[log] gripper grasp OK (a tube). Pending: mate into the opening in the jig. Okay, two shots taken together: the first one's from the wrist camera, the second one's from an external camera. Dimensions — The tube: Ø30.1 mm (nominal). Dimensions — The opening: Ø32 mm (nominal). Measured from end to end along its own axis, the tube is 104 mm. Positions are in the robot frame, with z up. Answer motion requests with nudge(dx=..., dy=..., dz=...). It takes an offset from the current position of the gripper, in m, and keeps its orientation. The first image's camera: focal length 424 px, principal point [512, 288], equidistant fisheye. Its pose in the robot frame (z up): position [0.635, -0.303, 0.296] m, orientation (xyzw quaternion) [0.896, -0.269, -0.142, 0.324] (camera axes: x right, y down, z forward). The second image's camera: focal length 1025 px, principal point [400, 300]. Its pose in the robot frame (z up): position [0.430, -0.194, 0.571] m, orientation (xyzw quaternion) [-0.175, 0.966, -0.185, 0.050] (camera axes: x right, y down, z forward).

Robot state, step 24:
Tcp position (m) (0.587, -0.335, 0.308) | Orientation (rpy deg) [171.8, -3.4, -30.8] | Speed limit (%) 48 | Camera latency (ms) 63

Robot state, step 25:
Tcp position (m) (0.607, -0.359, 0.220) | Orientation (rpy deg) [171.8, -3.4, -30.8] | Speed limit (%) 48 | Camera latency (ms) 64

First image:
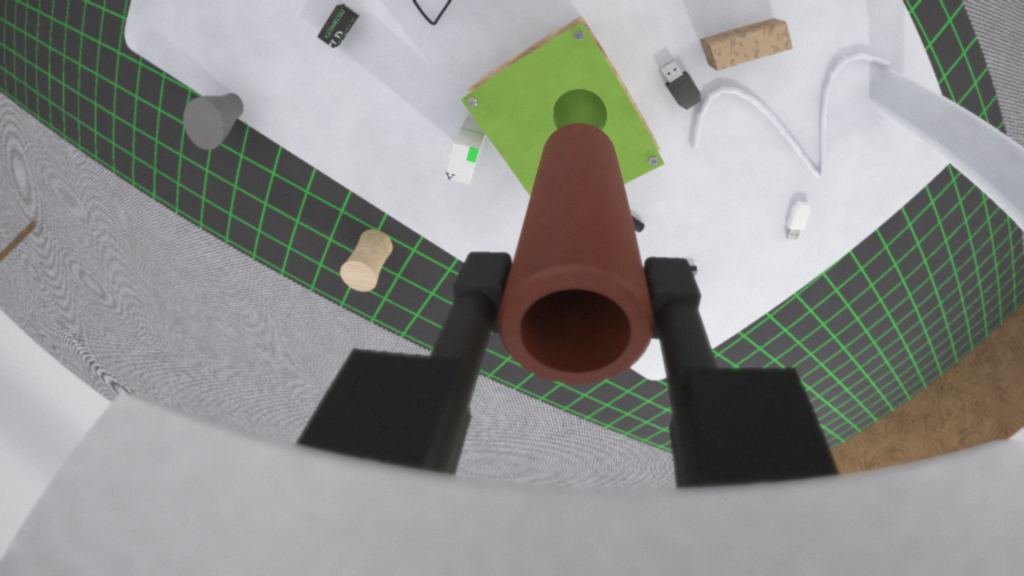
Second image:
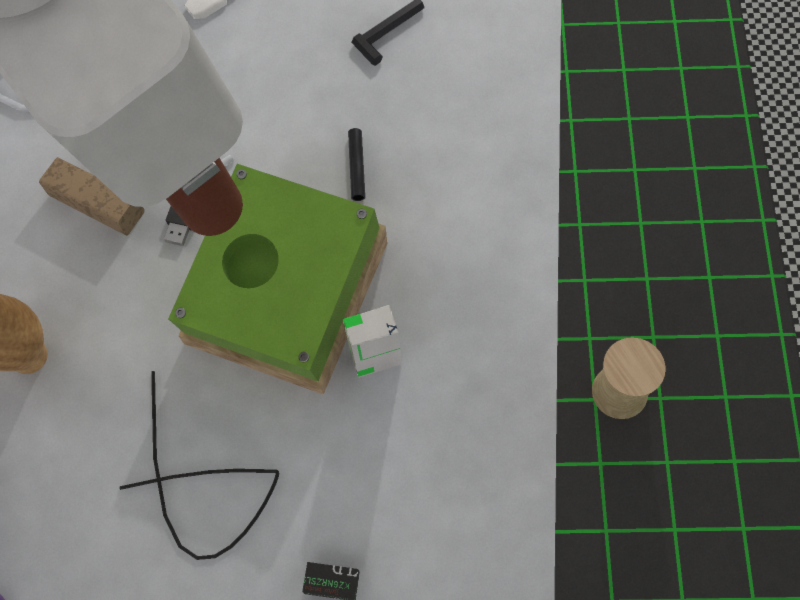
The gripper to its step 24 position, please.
nudge(dx=-0.020, dy=0.024, dz=0.088)
